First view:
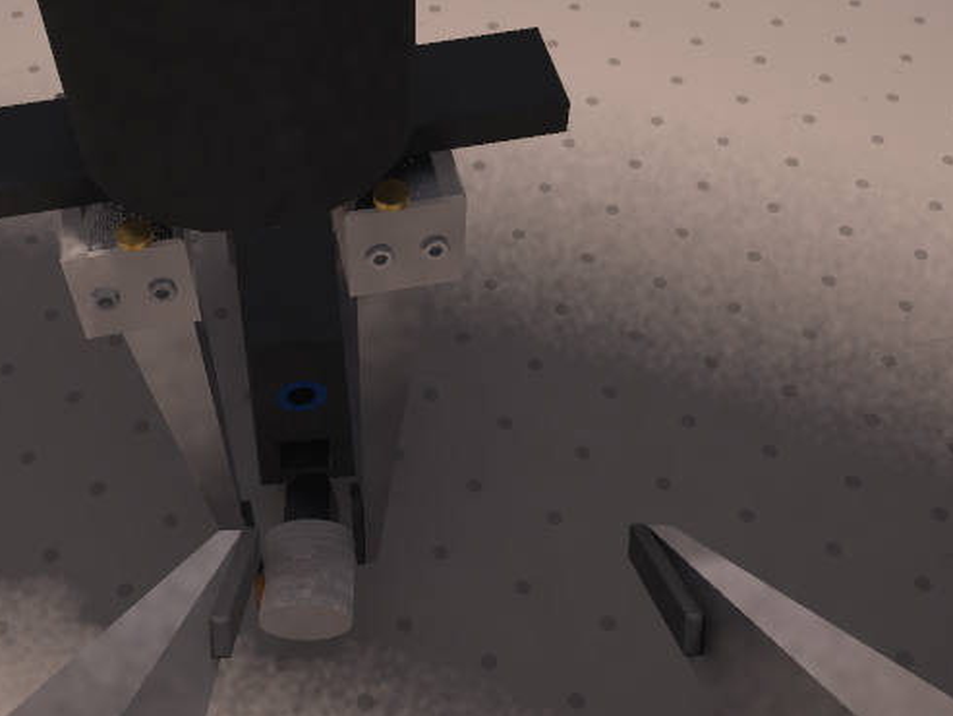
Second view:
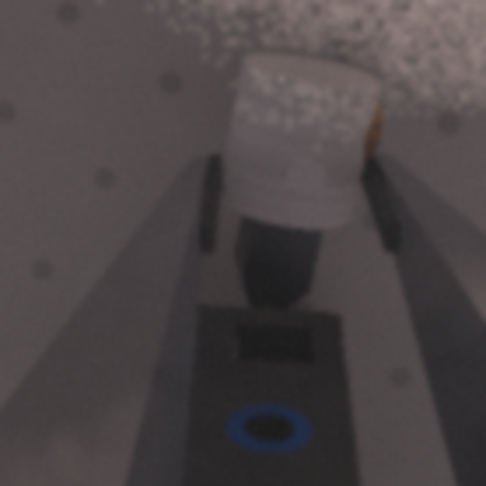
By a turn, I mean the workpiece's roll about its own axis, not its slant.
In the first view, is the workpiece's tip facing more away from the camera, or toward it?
away

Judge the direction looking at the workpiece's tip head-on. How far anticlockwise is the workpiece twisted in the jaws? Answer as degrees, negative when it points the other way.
-7.9

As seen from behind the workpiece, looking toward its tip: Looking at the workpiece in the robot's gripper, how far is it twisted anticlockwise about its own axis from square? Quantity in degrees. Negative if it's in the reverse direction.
7.9
